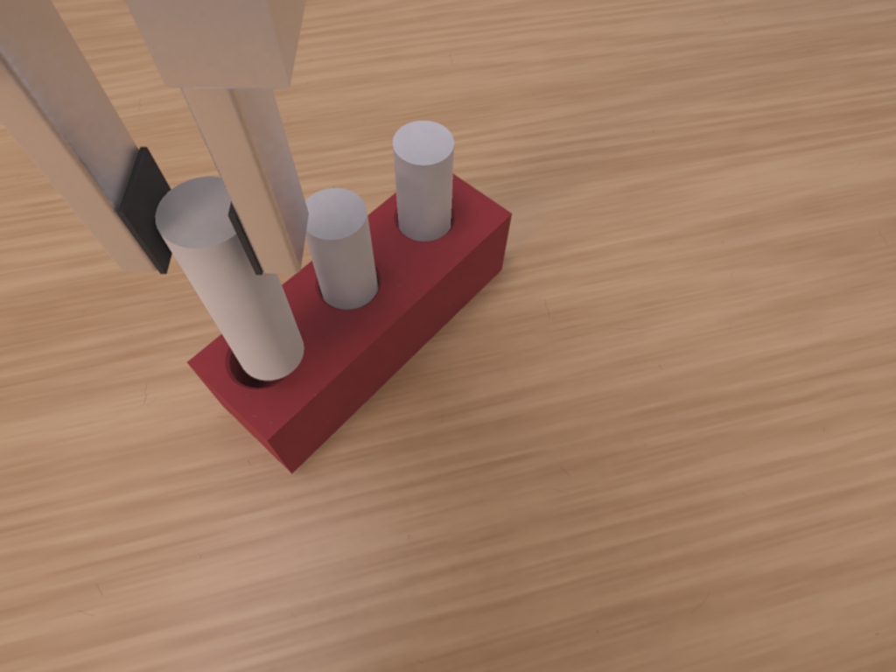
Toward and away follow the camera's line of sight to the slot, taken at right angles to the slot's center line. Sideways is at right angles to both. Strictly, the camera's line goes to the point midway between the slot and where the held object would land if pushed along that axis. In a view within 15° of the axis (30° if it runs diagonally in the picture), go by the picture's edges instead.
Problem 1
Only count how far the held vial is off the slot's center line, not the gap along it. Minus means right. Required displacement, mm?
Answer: 4.2 mm
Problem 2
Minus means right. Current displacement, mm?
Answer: -4.2 mm
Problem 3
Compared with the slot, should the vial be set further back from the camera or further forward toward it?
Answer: Further back
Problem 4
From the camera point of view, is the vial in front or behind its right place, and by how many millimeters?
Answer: In front, 5.9 mm
